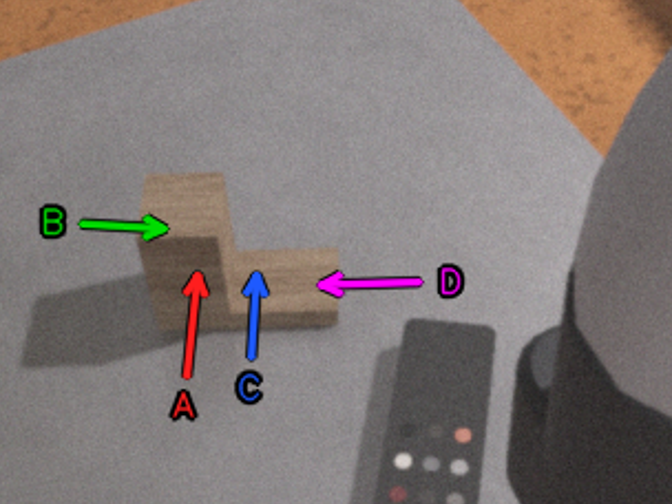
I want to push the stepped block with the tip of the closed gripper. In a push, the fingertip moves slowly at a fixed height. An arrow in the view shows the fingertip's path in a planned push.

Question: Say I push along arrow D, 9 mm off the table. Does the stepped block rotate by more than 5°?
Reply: No.
